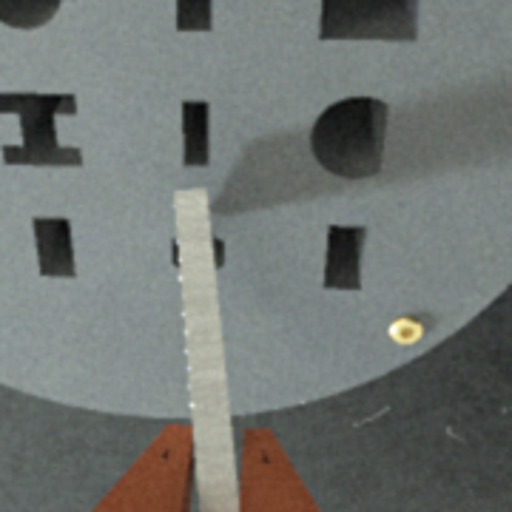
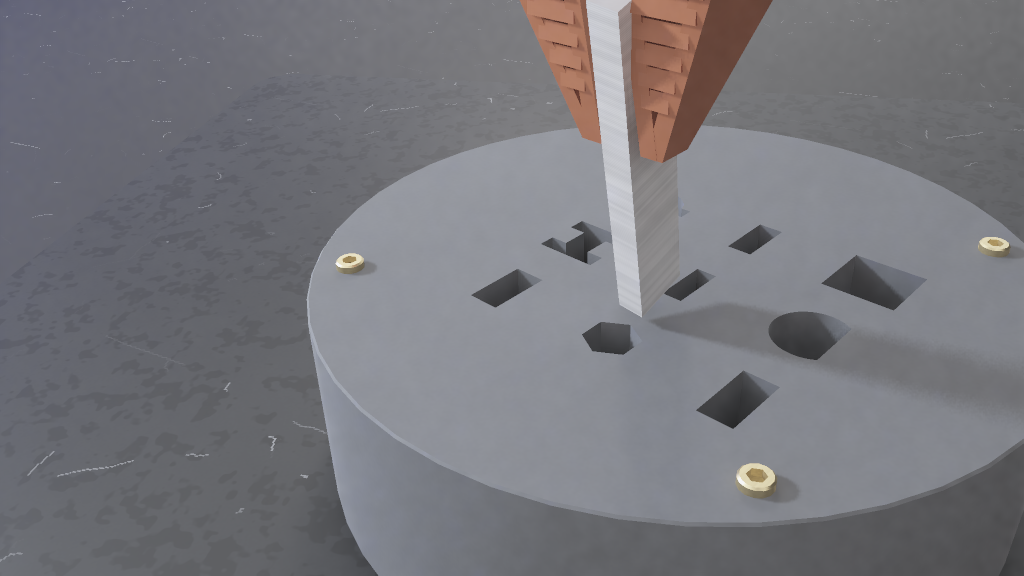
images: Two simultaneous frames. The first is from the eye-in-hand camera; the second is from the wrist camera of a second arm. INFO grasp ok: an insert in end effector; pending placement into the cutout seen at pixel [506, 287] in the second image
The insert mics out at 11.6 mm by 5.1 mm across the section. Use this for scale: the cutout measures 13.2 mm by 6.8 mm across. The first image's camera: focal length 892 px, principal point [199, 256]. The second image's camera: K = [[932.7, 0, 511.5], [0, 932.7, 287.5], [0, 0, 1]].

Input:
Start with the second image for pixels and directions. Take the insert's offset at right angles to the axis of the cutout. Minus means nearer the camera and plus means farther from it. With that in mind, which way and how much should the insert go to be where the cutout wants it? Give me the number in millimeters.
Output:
+7.5 mm
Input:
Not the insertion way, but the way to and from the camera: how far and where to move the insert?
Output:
7.5 mm farther from the camera
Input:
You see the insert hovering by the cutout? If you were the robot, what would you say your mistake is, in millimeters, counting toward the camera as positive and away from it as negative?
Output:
+7.5 mm
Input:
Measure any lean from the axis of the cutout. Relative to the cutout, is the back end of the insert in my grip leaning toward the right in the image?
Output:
No
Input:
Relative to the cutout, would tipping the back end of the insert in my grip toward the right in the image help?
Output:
Yes
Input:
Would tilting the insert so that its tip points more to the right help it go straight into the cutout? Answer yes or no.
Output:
no
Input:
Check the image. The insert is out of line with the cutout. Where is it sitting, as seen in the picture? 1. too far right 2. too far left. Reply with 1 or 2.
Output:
1
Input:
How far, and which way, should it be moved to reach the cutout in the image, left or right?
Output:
27.0 mm left
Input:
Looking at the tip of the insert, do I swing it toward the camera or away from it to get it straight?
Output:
Toward
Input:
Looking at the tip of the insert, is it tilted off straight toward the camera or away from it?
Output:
Away
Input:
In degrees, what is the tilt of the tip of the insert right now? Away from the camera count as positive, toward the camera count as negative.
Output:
+21°
